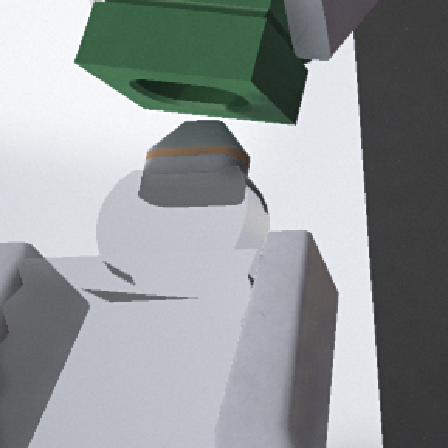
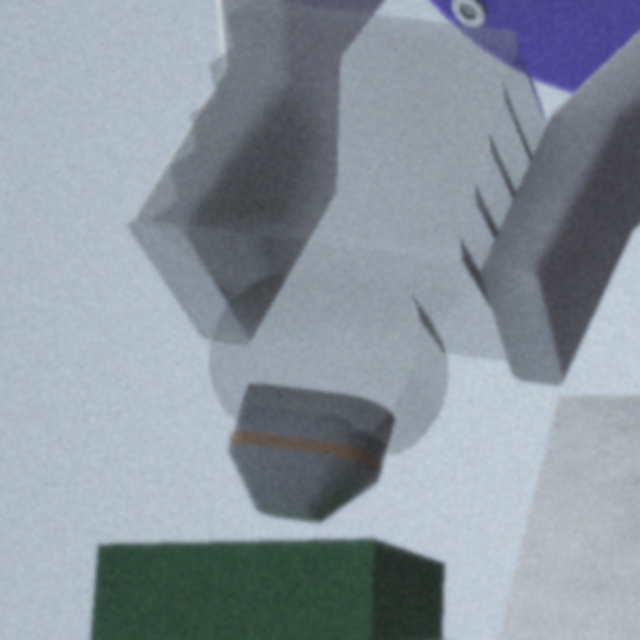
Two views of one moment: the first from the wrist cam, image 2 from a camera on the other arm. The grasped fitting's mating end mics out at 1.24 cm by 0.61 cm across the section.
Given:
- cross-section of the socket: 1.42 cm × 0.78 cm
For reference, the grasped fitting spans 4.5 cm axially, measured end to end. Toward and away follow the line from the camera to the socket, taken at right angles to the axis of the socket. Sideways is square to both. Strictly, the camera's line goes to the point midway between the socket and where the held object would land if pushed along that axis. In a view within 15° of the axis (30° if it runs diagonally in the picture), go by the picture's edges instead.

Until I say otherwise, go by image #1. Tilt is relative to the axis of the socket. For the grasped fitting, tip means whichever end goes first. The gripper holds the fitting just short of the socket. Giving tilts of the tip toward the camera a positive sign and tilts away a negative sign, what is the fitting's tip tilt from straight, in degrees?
-12°
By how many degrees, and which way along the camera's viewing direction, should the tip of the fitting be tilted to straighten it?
12° toward the camera
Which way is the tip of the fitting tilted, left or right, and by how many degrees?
Left, 4 degrees
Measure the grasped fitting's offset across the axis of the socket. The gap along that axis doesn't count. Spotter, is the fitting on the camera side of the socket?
No
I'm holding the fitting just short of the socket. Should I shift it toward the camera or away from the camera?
I should shift it toward the camera.
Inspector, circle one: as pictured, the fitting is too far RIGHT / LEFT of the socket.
Right
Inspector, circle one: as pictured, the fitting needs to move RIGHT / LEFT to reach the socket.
Left
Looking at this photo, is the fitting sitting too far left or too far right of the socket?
It's sitting too far right.
